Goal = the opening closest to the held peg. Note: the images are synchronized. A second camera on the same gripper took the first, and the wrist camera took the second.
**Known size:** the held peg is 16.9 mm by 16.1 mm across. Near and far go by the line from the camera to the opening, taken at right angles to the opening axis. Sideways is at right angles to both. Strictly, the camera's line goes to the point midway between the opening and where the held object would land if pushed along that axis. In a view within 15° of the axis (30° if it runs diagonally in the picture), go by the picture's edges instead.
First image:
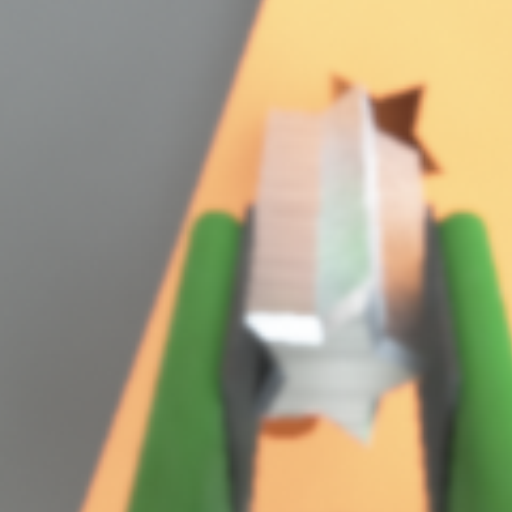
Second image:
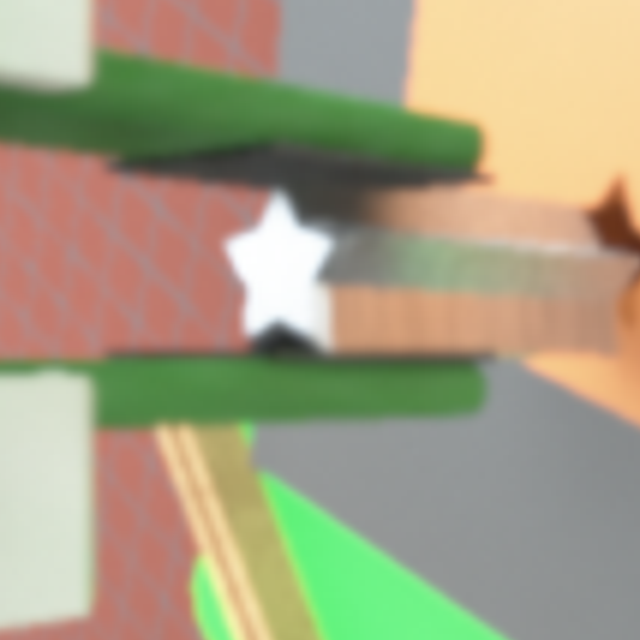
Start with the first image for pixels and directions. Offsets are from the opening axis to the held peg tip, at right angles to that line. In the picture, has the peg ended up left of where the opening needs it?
Yes

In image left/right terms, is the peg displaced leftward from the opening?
Yes
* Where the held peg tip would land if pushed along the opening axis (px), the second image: (611, 284)

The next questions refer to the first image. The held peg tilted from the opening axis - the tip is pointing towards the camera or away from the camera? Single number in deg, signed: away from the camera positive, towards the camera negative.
-1

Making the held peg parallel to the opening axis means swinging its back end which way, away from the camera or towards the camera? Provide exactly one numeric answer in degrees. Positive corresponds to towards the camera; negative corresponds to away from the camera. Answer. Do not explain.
1
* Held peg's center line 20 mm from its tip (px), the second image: (455, 280)
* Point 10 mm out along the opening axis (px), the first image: (357, 171)
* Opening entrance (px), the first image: (372, 141)
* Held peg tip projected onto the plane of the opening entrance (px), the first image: (342, 137)
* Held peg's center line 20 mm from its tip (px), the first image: (335, 240)

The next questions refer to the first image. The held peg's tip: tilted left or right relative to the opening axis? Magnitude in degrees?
12° left

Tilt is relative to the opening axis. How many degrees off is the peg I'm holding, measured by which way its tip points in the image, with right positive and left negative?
-12°
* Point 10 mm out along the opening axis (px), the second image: (542, 265)
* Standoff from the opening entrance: 4.0 mm
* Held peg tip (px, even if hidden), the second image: (585, 289)
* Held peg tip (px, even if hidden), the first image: (336, 149)

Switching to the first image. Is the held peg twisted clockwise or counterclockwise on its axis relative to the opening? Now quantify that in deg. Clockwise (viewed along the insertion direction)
21° counterclockwise

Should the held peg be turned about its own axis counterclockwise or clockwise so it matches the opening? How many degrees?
21° clockwise
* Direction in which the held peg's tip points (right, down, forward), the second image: [0.60, 0.00, 0.80]
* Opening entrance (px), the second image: (608, 252)

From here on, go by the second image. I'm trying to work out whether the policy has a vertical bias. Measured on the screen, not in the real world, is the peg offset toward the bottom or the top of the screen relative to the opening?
Bottom
